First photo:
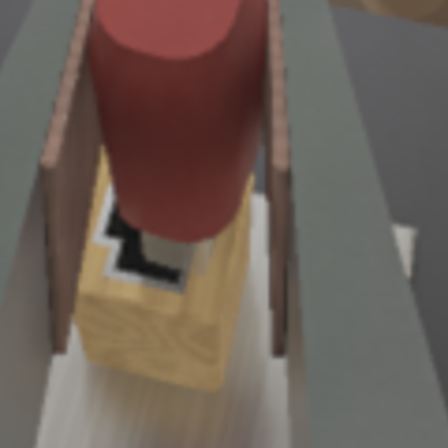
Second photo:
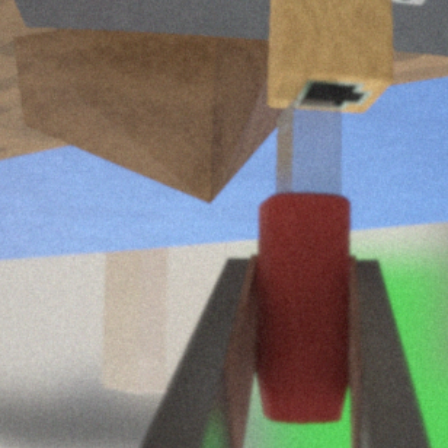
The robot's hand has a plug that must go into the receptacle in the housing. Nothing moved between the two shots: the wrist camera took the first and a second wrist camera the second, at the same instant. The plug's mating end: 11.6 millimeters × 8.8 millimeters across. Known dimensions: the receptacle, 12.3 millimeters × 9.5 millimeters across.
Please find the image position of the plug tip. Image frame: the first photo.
(191, 218)
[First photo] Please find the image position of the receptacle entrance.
(159, 223)
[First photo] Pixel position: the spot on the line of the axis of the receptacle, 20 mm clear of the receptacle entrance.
(150, 146)
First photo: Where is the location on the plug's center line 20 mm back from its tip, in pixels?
(186, 138)
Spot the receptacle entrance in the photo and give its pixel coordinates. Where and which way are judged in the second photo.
(327, 95)
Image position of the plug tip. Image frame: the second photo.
(304, 109)
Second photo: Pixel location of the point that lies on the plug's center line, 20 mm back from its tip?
(303, 232)
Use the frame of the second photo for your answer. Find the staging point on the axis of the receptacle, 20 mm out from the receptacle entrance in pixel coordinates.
(326, 216)
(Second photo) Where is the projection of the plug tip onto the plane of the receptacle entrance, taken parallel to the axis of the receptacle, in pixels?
(305, 94)
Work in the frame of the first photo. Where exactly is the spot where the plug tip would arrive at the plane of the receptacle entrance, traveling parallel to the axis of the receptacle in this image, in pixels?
(192, 227)
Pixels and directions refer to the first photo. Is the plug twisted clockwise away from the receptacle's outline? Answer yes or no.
Yes
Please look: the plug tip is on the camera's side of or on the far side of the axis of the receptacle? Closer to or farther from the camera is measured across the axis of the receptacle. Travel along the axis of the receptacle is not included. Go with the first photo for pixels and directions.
Camera's side
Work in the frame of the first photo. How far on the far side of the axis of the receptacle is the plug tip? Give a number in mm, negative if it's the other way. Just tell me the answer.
-1
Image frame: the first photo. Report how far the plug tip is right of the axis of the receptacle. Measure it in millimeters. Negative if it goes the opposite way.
4
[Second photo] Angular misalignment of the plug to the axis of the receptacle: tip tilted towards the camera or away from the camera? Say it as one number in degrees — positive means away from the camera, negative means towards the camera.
0
